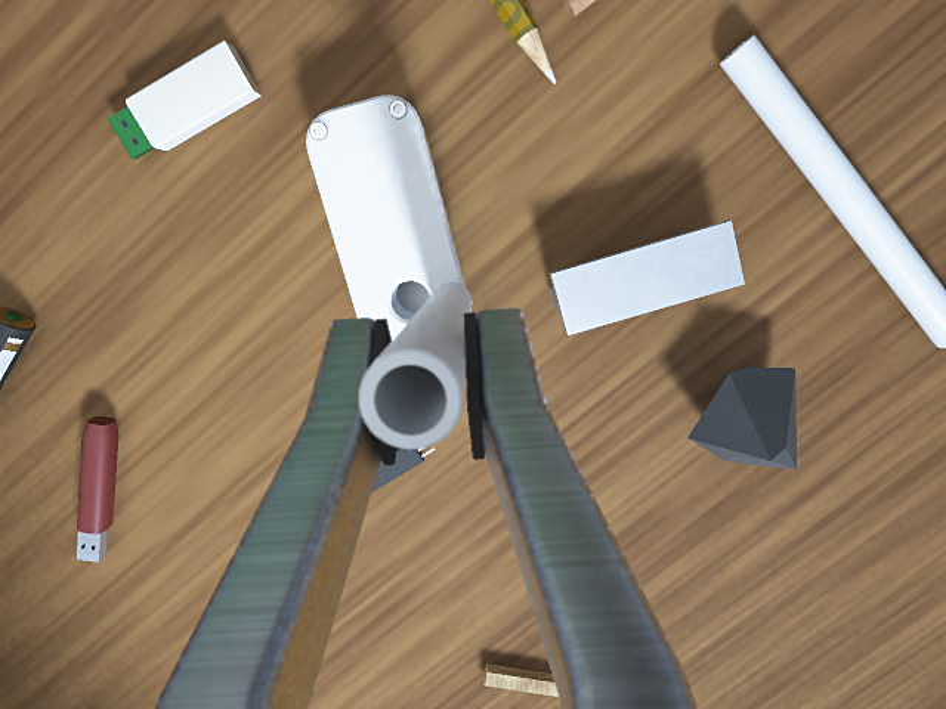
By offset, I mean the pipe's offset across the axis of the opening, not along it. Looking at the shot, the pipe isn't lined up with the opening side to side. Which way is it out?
Right
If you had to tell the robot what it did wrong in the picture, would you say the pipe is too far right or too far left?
I'd say it's too far right.
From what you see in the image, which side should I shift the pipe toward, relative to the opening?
The left
